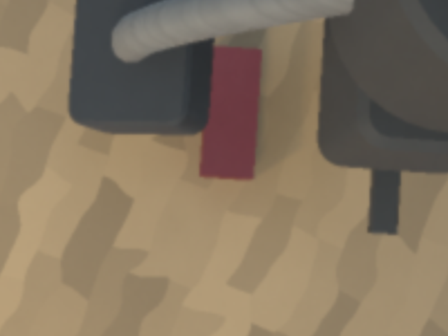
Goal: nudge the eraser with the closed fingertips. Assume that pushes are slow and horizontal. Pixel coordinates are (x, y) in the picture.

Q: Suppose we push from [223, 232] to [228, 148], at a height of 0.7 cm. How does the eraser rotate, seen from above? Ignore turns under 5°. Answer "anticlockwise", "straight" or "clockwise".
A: straight

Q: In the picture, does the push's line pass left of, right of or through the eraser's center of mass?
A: Through it

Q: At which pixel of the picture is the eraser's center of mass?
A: [230, 113]

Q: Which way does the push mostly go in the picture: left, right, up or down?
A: up
